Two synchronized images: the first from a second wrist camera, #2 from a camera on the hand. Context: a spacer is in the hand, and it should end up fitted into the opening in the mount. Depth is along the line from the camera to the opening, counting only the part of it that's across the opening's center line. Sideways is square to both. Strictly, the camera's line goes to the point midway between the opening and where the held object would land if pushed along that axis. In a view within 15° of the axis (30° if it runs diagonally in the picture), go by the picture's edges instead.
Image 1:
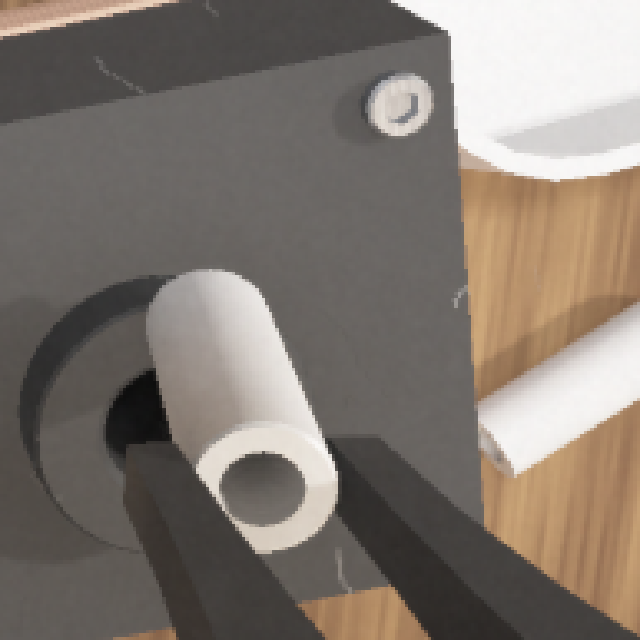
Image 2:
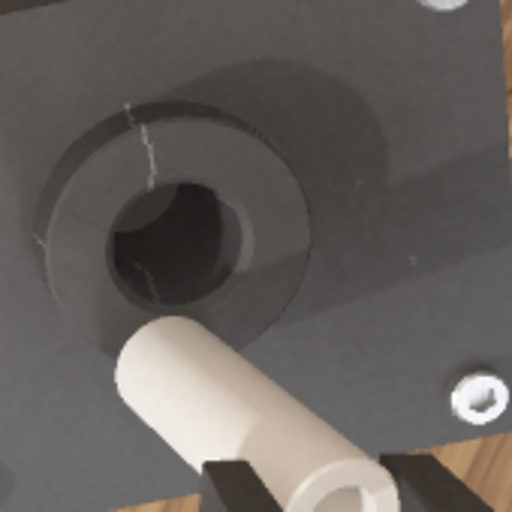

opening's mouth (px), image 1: (176, 431)
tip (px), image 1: (207, 325)
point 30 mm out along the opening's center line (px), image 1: (296, 605)
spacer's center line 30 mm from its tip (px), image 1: (258, 479)
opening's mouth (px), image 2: (179, 247)
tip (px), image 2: (166, 366)
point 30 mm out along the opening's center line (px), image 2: (281, 370)
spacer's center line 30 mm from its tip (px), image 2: (332, 510)
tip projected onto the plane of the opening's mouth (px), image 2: (160, 357)
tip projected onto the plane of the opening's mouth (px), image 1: (199, 315)
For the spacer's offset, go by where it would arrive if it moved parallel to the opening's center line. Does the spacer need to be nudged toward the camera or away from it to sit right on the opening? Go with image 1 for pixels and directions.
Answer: Away from it
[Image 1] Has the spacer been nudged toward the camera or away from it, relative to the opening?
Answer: Toward it
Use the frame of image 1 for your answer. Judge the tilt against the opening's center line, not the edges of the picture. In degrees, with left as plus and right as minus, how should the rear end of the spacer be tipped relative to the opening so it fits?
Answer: -9°
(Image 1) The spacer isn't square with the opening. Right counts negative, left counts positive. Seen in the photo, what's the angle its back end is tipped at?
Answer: 9°
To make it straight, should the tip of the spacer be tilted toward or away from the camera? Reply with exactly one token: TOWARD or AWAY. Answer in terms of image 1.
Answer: TOWARD
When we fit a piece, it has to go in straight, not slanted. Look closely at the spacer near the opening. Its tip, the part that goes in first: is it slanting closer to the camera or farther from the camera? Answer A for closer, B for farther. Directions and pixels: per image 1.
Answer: B
